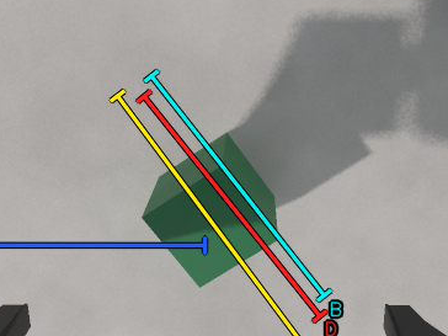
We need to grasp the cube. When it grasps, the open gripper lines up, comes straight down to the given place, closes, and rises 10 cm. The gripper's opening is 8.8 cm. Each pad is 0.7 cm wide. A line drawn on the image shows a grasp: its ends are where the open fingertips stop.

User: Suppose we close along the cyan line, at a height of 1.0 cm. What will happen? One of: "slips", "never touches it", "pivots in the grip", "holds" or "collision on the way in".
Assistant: holds
